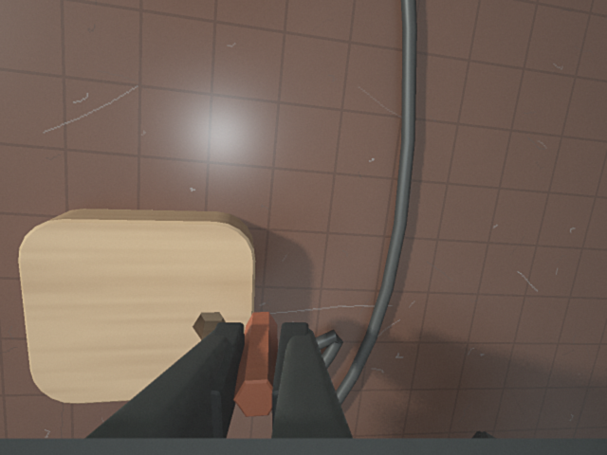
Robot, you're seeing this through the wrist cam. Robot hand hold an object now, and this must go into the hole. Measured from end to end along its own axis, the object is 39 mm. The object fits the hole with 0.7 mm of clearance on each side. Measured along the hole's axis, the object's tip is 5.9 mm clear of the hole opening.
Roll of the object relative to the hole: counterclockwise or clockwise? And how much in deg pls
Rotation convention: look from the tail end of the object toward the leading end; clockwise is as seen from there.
counterclockwise, 3°
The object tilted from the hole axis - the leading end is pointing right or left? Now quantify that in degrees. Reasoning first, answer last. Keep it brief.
Leading end at (261, 324)
30 mm back along its center line: (258, 377)
If it were straight, that would be at (268, 384)
The difference has a component of 10.4 px left
At about 4.34 px/mm, that's 10.4 / 4.34 = 2.4 mm
Its tail end leans asin(2.4 / 30) = 5° that way, so its leading end points right
Answer: right, 5°
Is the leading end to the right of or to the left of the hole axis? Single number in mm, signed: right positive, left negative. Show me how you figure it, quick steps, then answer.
Leading end at (261, 324), hole at (210, 326)
Gap along the axis ≈ 5.9 mm
Pushed straight in, it lands at (260, 315)
Its miss has a component of 49.9 px right
Scale that way ≈ 3.2 px/mm
Offset = 49.9 / 3.2 = 15.6 mm
Answer: +15.6
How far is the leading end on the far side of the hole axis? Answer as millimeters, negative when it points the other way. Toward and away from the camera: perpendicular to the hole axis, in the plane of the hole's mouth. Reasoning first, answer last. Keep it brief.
Leading end at (261, 324), hole at (210, 326)
Gap along the axis ≈ 5.9 mm
Pushed straight in, it lands at (260, 315)
Its miss has a component of 9.7 px to the near side
Scale that way ≈ 2.9 px/mm
Offset = 9.7 / 2.9 = 3.3 mm
Answer: -3.3
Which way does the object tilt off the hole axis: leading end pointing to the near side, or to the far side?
far side
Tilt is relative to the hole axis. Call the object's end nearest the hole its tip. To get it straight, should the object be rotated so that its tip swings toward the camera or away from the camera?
Toward the camera
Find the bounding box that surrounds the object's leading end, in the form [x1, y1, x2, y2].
[248, 312, 274, 335]
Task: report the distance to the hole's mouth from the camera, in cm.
13.2 cm
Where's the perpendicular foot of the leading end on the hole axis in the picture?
(209, 335)
